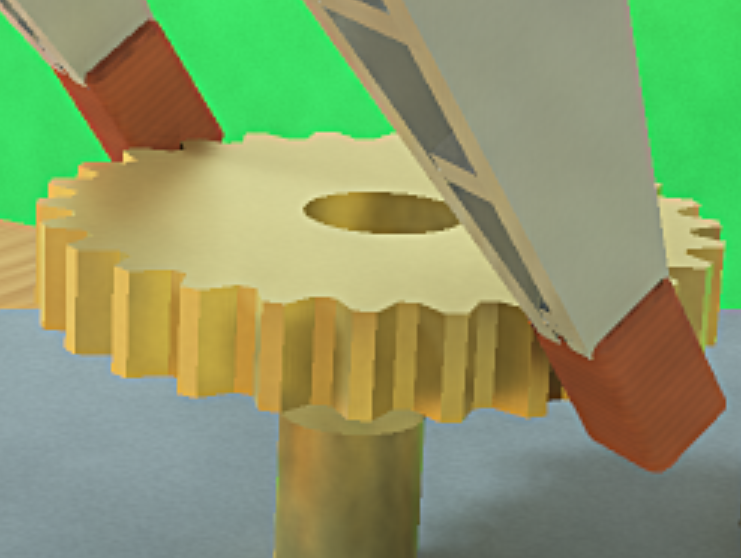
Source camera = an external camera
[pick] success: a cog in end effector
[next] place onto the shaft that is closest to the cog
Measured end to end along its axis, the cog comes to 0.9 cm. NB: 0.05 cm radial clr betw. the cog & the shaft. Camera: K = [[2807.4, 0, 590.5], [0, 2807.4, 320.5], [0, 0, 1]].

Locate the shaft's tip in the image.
(352, 410)
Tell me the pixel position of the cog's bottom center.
(379, 310)
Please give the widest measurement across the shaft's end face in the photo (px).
146 px
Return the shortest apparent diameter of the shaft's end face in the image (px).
47 px
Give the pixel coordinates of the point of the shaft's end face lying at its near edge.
(351, 434)
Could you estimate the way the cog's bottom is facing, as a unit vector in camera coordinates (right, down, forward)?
[-0.07, 0.95, 0.29]
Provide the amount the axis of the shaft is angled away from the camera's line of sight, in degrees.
71.0°
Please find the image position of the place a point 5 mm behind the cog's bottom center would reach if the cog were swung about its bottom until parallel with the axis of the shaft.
(382, 257)
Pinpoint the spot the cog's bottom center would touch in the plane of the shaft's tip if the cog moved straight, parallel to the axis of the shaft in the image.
(373, 420)
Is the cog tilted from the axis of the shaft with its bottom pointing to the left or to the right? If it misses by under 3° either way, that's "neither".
neither
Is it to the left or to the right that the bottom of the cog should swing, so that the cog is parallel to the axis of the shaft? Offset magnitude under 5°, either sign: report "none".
none
